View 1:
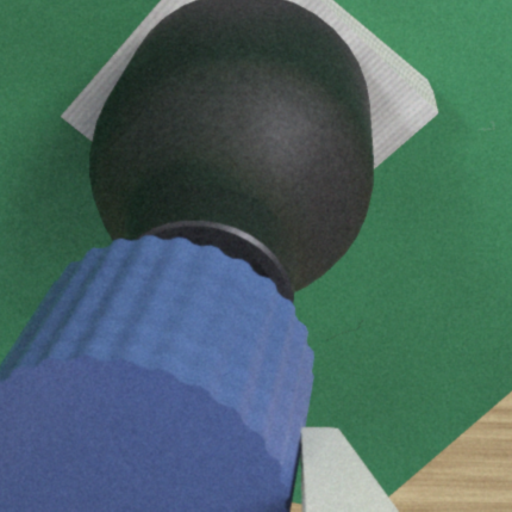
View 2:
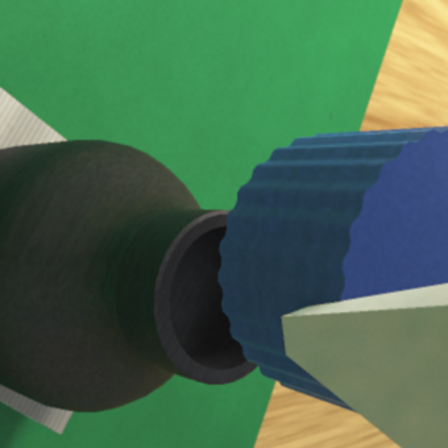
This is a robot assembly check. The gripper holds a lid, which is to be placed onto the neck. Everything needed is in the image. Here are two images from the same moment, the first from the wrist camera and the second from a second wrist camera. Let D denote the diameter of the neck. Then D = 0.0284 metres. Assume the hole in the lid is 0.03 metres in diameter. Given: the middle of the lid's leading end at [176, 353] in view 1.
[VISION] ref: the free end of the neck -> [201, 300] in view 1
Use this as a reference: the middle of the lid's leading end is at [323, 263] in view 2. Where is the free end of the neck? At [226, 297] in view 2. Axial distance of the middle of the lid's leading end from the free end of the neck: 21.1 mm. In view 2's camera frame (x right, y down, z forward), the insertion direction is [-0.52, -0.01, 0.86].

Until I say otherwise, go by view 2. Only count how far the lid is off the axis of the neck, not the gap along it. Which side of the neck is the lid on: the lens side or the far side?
the lens side
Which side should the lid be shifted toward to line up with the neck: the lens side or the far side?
the far side
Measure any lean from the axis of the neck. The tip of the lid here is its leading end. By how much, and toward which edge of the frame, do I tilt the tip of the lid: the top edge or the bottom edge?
1.8° toward the bottom edge
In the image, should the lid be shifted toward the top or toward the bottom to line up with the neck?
Toward the bottom
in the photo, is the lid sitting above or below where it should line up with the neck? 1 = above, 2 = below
1
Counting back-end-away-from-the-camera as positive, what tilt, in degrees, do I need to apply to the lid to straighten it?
4.7 degrees
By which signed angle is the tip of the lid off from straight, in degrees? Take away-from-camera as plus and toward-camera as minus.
+4.7°
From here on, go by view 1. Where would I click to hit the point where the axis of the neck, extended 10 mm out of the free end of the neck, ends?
[191, 342]
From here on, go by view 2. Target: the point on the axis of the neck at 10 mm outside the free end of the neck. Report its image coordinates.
[271, 305]
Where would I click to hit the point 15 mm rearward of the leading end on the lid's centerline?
[411, 275]
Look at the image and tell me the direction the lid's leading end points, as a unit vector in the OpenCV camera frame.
[-0.44, -0.03, 0.90]
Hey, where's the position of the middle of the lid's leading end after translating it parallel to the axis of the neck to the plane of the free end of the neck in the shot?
[221, 252]
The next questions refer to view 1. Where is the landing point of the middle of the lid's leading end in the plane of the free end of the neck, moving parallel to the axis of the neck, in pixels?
[200, 261]
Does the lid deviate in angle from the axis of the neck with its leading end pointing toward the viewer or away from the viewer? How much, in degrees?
Toward, 1.4°
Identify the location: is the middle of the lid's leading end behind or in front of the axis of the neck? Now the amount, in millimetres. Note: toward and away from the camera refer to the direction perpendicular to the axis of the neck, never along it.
In front, 7 mm
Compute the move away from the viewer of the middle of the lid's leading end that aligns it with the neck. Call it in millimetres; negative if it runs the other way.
7
